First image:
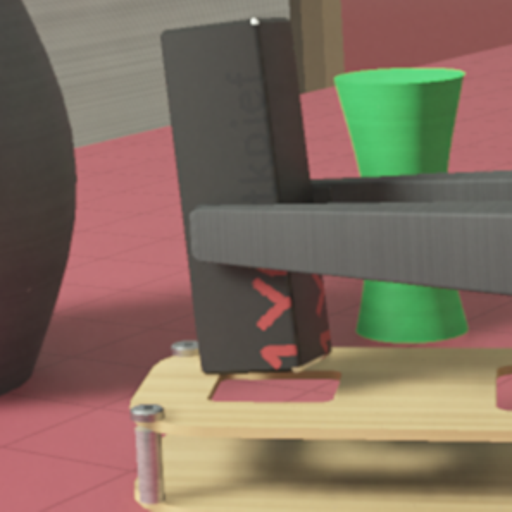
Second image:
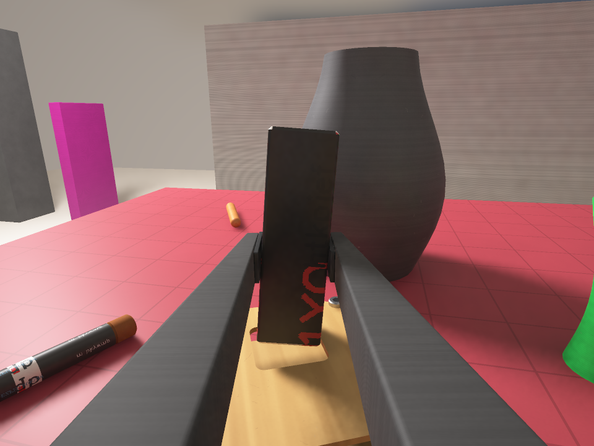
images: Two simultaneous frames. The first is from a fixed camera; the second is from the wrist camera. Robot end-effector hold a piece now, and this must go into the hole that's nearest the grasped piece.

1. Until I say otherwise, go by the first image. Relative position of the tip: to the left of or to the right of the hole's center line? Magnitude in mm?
1.3 mm left
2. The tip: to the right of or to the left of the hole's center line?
Left
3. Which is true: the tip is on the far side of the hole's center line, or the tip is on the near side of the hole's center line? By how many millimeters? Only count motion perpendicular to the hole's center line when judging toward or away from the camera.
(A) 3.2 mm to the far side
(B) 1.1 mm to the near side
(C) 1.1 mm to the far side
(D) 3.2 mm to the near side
C
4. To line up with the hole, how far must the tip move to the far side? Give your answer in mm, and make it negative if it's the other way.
-1.1
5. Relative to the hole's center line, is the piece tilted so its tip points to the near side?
Yes
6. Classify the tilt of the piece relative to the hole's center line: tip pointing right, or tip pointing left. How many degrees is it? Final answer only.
4° right
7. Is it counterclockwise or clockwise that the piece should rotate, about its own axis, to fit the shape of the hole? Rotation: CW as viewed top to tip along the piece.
Counterclockwise
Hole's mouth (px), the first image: (275, 385)
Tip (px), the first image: (267, 365)
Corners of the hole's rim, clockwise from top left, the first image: (222, 369), (343, 370), (332, 403), (204, 402)
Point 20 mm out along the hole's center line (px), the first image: (269, 288)
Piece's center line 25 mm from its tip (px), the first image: (252, 243)
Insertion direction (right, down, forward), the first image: [0.06, 1.00, 0.06]
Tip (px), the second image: (288, 330)
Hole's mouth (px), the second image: (287, 342)
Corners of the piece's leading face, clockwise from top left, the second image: (263, 317), (313, 320), (317, 346), (259, 343)
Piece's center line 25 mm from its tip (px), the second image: (293, 264)
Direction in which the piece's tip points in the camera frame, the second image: [-0.07, 0.98, 0.19]
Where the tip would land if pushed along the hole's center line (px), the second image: (288, 340)
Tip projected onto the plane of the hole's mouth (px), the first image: (268, 384)
